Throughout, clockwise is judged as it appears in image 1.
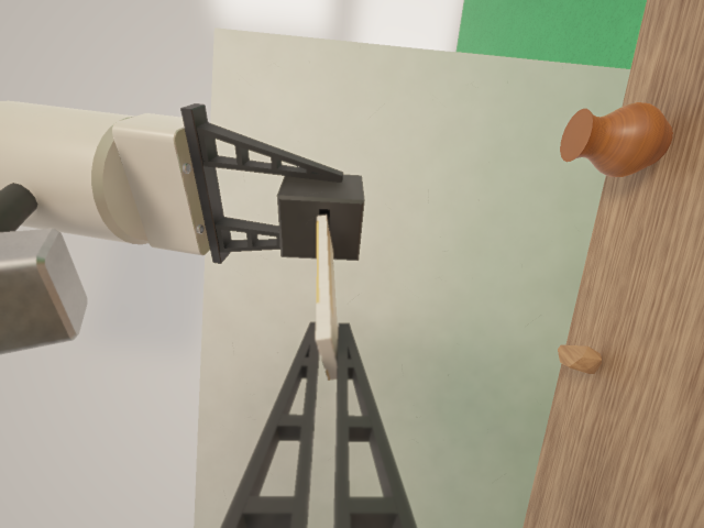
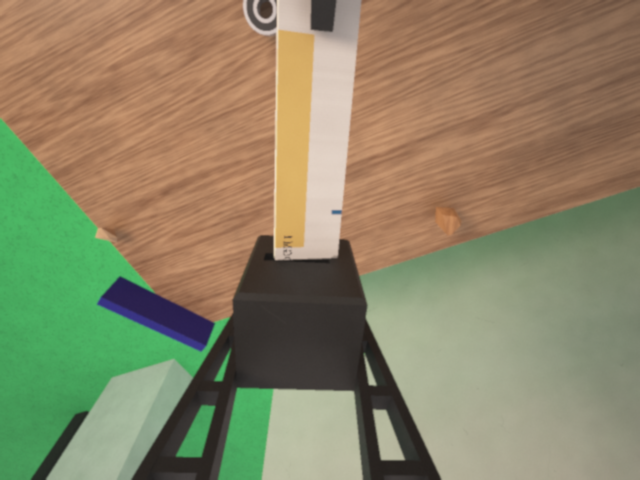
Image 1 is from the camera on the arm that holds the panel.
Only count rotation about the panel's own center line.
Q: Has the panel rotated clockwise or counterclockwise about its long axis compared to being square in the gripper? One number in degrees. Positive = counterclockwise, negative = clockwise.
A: 11.2
